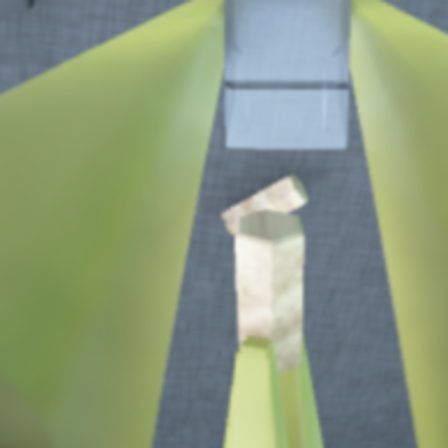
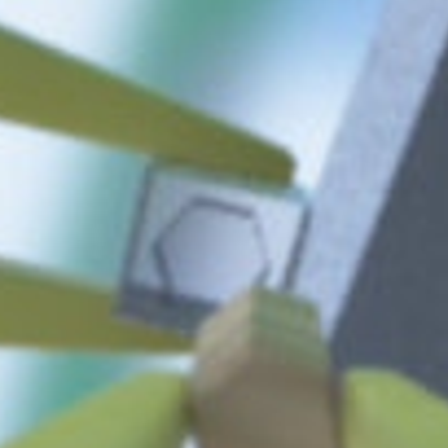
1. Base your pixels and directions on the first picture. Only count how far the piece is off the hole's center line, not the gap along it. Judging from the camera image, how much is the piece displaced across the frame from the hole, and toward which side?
3.7 mm toward the left
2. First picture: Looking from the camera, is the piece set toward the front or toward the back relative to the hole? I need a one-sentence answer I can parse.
It is set toward the back.
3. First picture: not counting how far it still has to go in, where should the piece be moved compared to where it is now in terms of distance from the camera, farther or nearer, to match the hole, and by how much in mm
nearer, 9.1 mm
